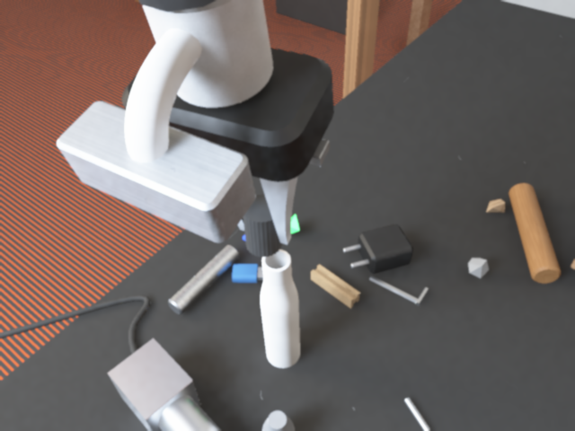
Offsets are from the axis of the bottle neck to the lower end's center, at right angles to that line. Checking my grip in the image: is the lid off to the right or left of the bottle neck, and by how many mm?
Left, 6.9 mm
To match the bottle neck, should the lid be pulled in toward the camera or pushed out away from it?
Pulled in
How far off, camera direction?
3.8 mm too far from the camera.
